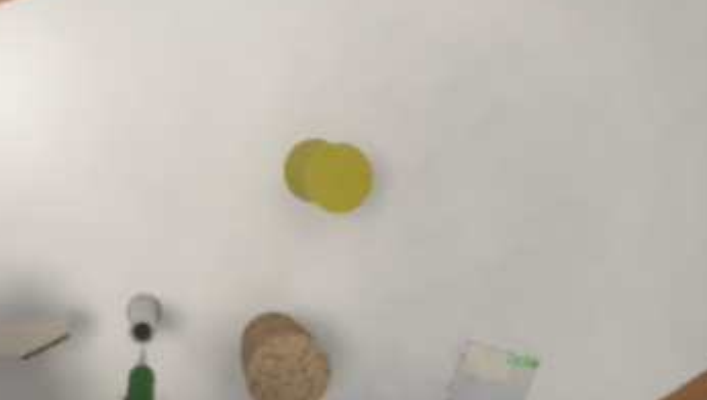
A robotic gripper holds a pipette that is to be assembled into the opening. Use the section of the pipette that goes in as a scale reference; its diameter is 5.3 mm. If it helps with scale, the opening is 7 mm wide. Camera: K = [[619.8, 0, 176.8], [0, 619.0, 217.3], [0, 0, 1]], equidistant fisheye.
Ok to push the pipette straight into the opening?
Yes. It's lined up and straight, so slide it straight in.
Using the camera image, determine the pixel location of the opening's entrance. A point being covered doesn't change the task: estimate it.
(142, 331)
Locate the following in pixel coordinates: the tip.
(143, 348)
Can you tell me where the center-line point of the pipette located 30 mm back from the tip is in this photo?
(141, 386)
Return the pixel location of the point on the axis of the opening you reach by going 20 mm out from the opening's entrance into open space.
(141, 352)
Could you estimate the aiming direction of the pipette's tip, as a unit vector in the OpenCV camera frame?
[-0.03, -0.14, 0.99]
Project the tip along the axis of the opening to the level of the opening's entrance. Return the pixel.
(144, 333)
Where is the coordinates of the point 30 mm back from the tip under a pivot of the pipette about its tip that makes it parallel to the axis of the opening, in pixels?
(141, 386)
